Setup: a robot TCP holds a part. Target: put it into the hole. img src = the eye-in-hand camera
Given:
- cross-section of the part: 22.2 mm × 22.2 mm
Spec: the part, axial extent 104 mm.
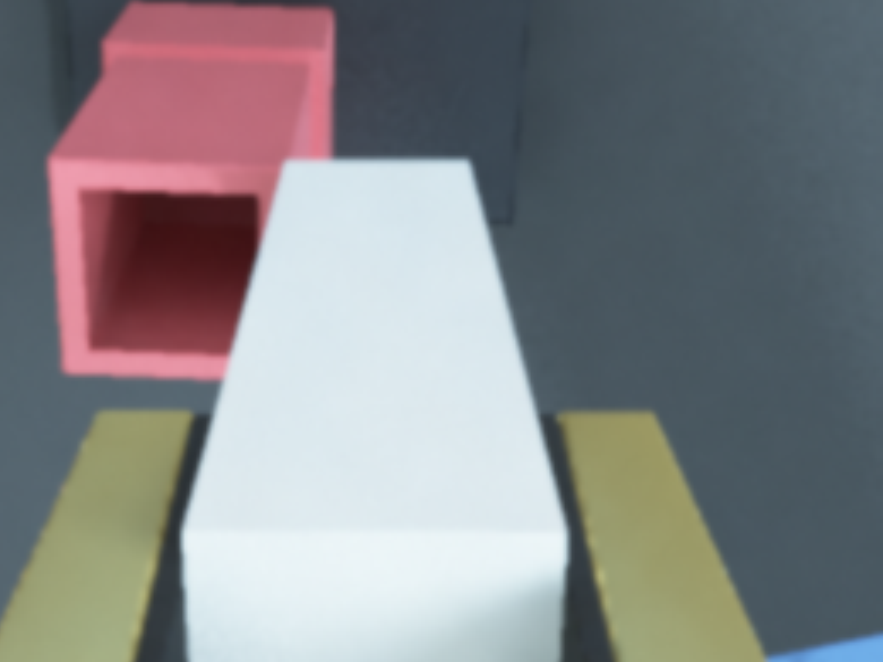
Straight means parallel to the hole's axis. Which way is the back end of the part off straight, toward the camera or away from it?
Toward the camera, by 7.1°.
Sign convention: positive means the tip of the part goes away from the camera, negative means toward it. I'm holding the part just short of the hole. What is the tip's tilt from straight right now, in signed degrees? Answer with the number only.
7.1
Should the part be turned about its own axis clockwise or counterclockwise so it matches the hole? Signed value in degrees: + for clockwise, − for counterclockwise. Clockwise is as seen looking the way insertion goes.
1.8
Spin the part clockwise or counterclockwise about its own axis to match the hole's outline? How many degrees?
1.8° clockwise
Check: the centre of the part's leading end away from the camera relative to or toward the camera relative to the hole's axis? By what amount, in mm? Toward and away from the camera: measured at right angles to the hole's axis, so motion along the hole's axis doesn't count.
11 mm toward
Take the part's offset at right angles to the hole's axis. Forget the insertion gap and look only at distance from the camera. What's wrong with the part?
Too close to the camera.
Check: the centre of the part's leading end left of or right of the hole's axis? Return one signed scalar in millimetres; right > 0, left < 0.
25
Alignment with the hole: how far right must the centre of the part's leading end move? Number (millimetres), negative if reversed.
-25
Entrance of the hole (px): [171, 274]
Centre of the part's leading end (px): [376, 250]
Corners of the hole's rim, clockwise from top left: [77, 187], [258, 194], [259, 357], [87, 350]
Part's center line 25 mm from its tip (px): [376, 310]
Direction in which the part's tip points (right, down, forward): [0.01, -0.36, 0.93]
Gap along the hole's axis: 3 mm
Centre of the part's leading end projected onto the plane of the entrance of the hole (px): [377, 240]
